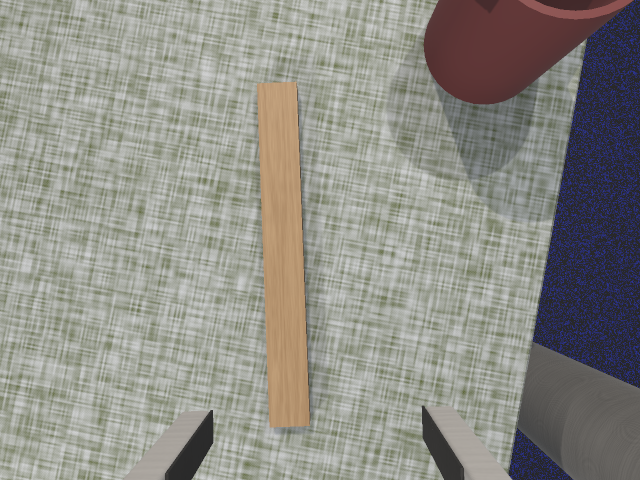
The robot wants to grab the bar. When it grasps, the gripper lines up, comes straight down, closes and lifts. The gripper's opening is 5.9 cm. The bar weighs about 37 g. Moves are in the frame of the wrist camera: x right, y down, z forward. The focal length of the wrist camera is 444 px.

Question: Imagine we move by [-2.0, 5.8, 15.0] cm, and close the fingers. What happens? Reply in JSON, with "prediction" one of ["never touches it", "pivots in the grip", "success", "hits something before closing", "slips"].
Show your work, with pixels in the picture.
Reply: Open fingertips: [239, 418] and [334, 416]
Their height above the table: 0.5 cm
Way in: clear.
The fingers overlap it by 0.7 cm from their tips.
Width at the pads: 2.3 cm
Once gripped, the pads press on it head-on.
Weight: about 37 g
Center of mass: [284, 252], 10.3 cm horizontally from the middle of where it's gripped
The pads can hold that.
Answer: {"prediction": "success"}
